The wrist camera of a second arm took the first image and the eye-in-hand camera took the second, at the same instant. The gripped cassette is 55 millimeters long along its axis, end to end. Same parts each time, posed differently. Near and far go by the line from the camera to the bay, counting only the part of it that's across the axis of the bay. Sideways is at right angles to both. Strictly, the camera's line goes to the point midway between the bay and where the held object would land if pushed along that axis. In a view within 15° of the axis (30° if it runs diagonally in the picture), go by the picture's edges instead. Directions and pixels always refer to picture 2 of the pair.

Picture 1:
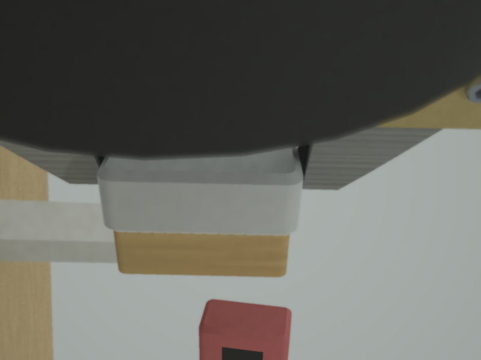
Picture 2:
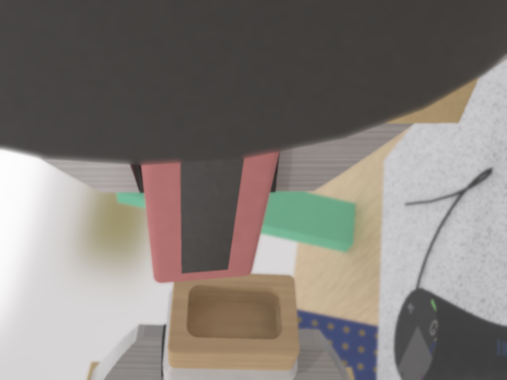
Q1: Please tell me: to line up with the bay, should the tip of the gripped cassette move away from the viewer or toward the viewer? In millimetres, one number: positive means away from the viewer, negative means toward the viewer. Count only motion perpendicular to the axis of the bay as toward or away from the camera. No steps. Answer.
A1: -1
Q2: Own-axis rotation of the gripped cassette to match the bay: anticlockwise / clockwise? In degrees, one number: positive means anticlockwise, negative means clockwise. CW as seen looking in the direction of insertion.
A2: -8
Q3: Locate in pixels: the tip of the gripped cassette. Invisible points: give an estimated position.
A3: x=201, y=257

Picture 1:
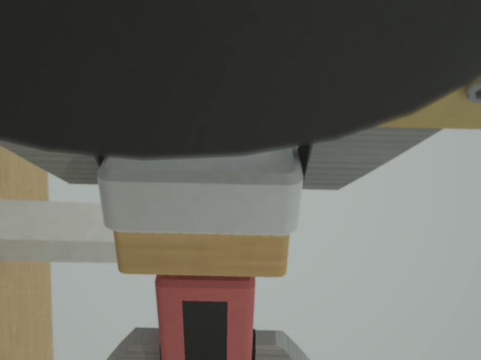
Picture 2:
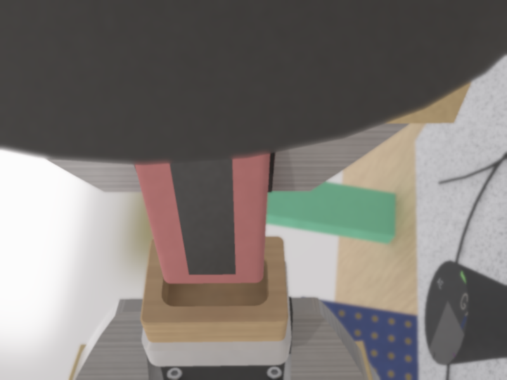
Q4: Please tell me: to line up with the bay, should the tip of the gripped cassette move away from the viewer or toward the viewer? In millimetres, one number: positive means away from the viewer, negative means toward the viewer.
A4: 0
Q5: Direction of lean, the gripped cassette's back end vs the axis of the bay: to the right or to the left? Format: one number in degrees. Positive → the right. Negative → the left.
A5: 0
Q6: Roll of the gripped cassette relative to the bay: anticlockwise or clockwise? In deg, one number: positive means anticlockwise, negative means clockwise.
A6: 0
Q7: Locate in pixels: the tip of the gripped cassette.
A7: x=214, y=262

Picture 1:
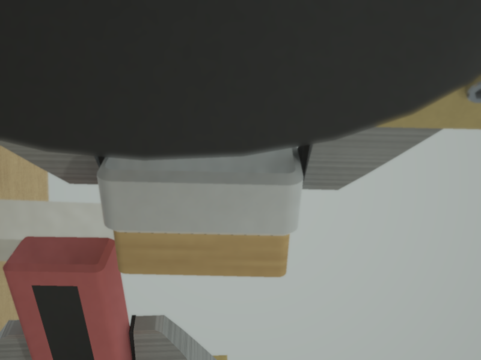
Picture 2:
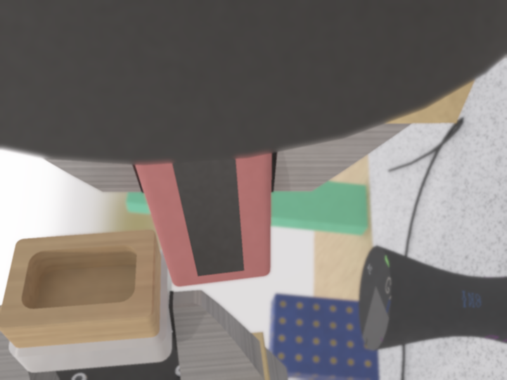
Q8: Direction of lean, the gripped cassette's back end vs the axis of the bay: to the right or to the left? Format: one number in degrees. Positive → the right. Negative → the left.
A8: -2
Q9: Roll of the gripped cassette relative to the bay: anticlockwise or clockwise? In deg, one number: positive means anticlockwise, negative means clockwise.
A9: 2
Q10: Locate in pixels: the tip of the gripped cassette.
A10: x=220, y=260

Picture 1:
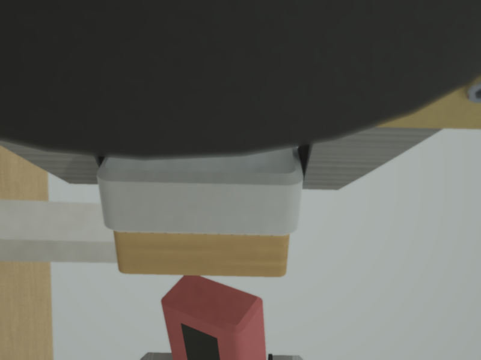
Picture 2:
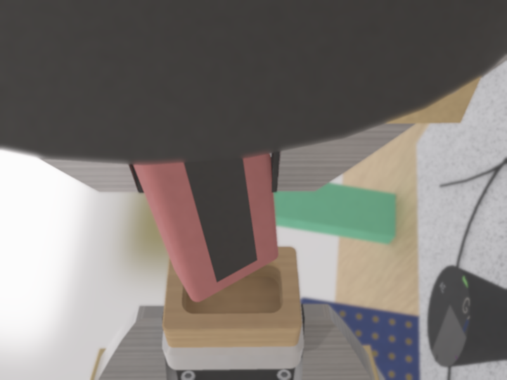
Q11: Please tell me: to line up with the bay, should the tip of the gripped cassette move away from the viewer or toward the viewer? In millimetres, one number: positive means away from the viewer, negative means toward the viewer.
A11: 2
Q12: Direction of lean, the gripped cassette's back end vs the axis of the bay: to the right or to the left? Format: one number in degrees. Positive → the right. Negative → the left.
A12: -5
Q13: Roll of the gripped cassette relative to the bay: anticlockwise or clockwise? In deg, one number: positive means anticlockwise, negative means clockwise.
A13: 30
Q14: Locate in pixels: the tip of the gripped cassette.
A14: x=226, y=262

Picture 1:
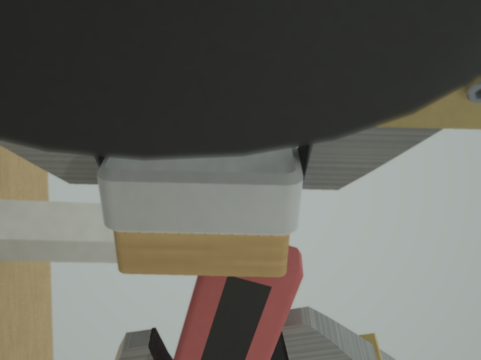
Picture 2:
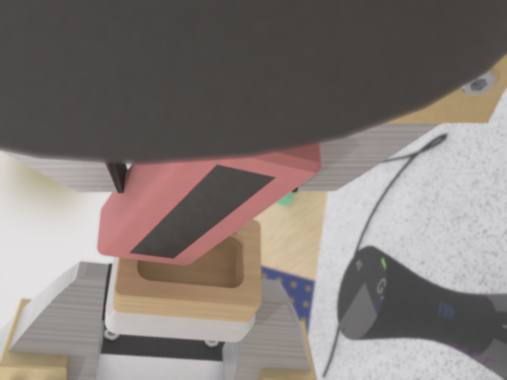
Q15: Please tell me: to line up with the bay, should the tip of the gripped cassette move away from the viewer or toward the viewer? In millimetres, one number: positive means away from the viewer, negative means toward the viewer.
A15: 0
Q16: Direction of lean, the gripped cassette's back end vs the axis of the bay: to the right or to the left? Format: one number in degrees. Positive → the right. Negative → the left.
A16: 15
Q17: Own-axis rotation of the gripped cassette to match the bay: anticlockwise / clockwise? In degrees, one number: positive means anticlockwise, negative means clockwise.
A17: -4
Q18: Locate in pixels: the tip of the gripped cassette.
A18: x=146, y=237
